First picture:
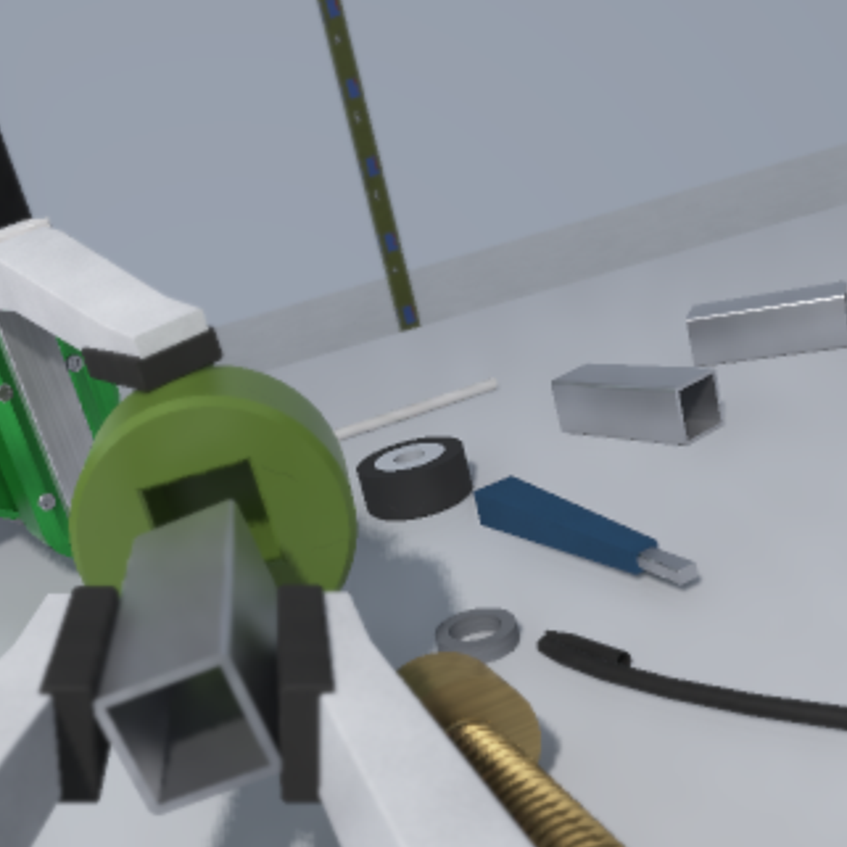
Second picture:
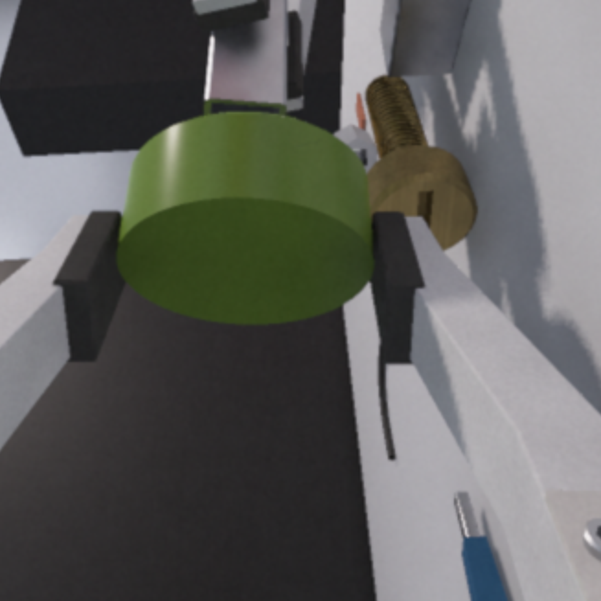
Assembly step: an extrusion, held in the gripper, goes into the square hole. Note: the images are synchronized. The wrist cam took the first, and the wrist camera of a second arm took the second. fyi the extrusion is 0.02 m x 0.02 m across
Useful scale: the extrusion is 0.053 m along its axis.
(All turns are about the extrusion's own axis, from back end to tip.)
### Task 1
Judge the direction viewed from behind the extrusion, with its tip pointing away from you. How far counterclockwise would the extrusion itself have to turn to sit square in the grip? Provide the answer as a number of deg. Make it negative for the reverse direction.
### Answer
-22.7
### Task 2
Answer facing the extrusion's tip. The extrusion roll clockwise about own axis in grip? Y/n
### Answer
yes
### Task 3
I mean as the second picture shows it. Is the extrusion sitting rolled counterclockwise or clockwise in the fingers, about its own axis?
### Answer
clockwise
